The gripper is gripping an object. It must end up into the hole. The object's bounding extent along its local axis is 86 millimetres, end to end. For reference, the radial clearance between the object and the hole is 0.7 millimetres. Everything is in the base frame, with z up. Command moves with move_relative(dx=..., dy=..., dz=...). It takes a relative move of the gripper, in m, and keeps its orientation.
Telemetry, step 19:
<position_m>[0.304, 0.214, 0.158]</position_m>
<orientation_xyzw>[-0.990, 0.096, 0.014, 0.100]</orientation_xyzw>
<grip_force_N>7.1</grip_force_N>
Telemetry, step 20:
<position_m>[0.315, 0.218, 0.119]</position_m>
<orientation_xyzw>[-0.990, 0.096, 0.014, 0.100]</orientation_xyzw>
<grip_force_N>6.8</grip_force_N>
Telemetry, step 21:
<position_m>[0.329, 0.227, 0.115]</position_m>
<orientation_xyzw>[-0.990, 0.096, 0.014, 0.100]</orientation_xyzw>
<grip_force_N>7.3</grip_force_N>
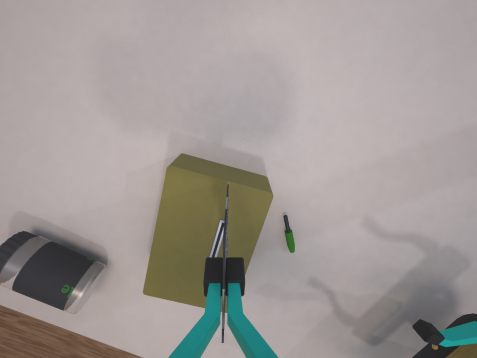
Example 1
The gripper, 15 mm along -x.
move_relative(dx=-0.015, dy=0.000, dz=0.000)

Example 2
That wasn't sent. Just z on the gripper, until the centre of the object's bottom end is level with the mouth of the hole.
move_relative(dx=0.000, dy=0.000, dz=-0.008)
